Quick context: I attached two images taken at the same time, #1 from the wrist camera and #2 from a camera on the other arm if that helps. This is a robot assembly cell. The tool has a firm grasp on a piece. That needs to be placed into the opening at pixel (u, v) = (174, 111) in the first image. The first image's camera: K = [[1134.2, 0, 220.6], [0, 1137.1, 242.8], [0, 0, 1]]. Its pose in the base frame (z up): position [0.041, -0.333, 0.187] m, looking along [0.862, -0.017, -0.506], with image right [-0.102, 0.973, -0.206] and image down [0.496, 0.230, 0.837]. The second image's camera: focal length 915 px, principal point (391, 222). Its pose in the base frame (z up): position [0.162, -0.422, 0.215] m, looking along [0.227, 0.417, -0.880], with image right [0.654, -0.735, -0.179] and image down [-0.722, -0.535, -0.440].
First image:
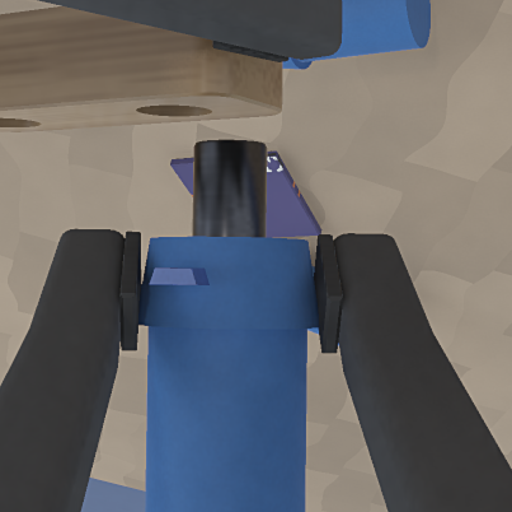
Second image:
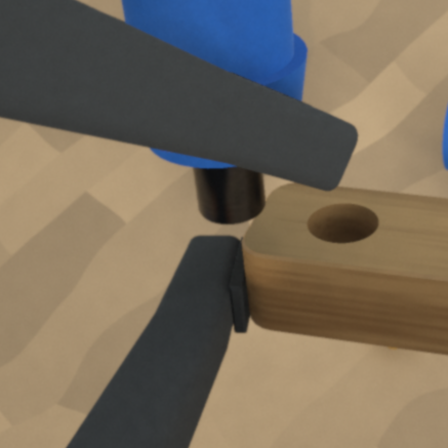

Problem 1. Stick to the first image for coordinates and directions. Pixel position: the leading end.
(230, 143)
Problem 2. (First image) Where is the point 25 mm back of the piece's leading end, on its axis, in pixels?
(228, 310)
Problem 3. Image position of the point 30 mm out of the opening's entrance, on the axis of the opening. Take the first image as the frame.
(171, 292)
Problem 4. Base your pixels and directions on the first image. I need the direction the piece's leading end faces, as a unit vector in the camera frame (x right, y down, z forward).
[0.01, -1.00, 0.03]
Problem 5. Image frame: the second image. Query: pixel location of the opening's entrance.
(343, 222)
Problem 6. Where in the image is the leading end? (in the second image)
(232, 207)
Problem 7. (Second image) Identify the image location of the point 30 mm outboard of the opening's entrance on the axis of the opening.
(336, 64)
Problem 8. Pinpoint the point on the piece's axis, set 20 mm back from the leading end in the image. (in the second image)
(219, 97)
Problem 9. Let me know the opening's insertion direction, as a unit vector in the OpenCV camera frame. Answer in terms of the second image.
[0.00, 0.83, 0.56]
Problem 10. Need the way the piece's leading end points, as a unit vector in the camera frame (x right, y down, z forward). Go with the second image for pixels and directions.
[0.00, 0.83, 0.56]
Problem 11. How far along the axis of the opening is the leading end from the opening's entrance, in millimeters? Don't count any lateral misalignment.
7.2 mm
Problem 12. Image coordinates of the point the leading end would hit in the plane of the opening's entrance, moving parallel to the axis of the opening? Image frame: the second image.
(236, 242)
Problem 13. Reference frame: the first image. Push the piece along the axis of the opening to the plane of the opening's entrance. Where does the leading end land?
(231, 95)
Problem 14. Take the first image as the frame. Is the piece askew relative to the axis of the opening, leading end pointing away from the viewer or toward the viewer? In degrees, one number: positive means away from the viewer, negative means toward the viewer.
0
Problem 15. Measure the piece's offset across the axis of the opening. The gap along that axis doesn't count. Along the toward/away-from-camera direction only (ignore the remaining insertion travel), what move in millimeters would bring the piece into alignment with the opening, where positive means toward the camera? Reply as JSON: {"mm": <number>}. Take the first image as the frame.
{"mm": -16.6}
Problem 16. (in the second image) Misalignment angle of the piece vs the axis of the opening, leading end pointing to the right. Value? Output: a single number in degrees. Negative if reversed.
0
